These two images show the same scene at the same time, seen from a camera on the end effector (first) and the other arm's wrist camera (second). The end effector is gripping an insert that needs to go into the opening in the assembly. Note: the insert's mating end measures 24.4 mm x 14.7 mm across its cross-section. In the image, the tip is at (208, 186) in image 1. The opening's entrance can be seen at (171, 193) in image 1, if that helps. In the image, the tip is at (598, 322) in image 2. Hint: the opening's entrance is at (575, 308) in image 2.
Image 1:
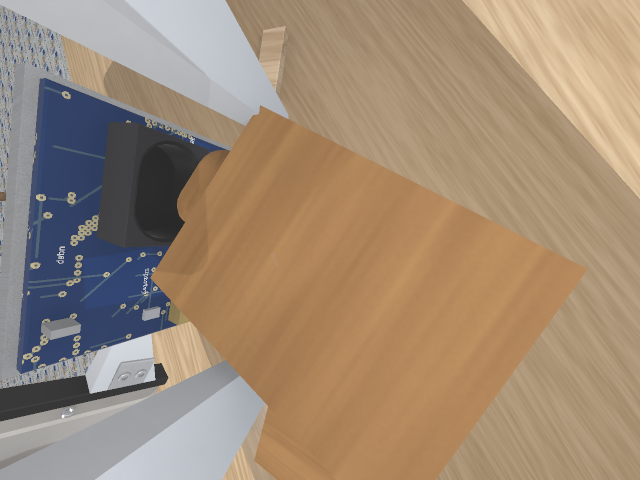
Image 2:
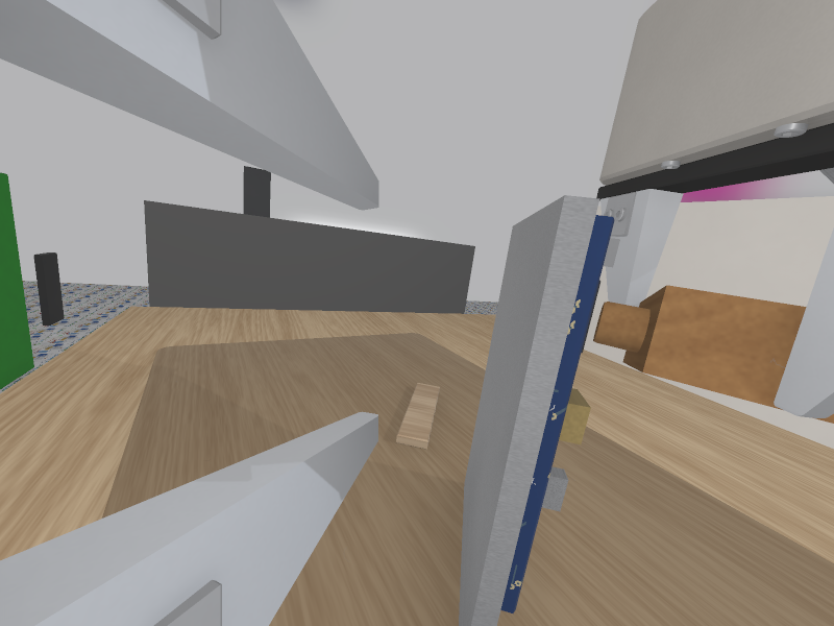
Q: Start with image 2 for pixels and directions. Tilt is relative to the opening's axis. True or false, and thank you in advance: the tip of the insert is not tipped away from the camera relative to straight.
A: False
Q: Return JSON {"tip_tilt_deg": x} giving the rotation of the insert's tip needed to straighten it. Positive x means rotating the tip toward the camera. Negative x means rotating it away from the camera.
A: {"tip_tilt_deg": 20}
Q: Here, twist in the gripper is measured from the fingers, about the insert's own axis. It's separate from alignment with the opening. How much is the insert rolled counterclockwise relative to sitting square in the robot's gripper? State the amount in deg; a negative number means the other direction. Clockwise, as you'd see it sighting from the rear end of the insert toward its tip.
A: -12
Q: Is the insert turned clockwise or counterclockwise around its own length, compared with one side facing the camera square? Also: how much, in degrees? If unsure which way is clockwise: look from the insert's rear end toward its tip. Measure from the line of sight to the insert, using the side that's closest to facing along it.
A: clockwise, 3°
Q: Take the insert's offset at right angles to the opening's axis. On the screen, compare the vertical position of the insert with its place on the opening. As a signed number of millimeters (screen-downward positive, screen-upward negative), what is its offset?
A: +3.6 mm
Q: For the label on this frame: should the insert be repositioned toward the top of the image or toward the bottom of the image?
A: Top
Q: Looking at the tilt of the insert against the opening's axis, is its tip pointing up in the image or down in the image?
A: up
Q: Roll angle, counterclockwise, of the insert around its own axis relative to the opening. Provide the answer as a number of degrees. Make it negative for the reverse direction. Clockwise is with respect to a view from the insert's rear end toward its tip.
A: -12
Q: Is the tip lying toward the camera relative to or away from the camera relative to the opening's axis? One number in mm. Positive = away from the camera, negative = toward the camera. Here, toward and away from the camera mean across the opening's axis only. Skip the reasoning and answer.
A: 4.5
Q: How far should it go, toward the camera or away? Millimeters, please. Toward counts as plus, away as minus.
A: +4.5 mm
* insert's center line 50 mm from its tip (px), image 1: (344, 287)
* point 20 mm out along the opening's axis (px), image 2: (636, 317)
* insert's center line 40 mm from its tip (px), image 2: (746, 354)
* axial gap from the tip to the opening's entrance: 10.0 mm
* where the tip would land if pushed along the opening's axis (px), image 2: (569, 317)
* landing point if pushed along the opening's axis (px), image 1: (186, 182)
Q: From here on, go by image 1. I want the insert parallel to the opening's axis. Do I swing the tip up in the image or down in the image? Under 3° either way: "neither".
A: down
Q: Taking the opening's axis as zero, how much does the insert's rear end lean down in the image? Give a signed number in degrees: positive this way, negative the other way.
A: 20
